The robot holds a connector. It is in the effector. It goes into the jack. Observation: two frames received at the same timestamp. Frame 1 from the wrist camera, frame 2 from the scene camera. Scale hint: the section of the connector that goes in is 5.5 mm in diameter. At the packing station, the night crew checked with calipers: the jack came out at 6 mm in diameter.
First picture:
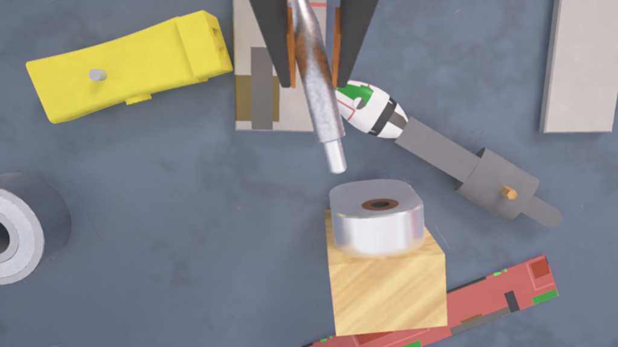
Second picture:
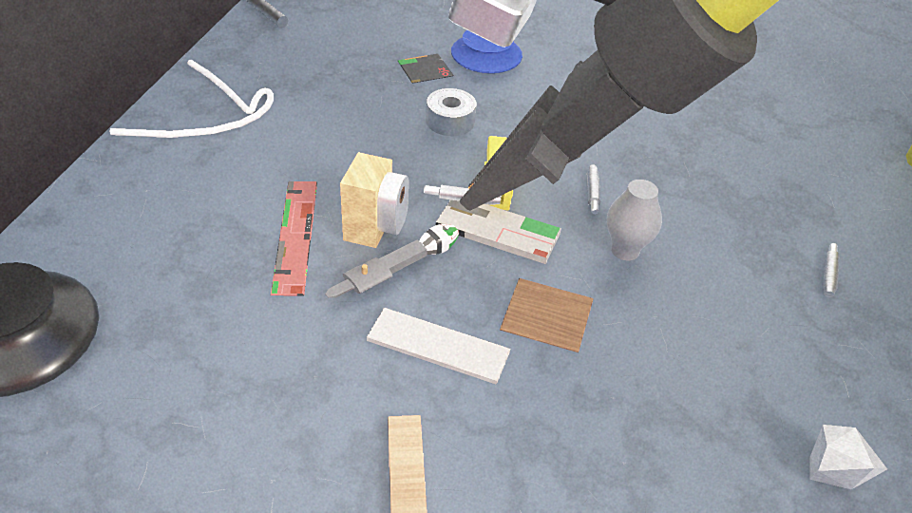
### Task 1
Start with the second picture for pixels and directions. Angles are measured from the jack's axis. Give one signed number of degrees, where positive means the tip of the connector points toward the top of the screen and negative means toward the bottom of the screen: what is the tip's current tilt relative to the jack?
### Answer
-5

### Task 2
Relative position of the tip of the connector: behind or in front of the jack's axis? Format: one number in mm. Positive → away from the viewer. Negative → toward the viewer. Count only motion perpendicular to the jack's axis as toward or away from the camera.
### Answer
9.9

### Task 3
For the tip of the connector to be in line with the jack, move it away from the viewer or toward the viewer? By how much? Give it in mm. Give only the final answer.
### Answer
toward, 9.9 mm

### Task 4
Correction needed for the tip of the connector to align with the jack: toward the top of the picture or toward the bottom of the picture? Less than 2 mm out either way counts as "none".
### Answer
down

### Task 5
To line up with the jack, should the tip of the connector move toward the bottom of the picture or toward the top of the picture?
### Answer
down

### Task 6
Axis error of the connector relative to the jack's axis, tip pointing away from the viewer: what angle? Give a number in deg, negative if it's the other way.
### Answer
-6

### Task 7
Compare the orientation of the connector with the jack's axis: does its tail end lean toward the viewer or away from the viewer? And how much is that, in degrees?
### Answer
away, 6°
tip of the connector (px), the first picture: (338, 171)
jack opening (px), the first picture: (380, 204)
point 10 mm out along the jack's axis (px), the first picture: (377, 174)
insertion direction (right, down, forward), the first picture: [0.11, 0.97, 0.24]
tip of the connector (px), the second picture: (424, 189)
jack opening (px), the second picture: (402, 194)
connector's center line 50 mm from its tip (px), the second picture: (497, 199)
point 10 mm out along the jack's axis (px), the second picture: (416, 198)
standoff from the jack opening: 11.8 mm
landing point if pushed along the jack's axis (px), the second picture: (407, 185)
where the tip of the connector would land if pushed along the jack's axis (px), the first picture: (342, 206)

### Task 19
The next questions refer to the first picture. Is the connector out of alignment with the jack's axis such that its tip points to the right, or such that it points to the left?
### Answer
right
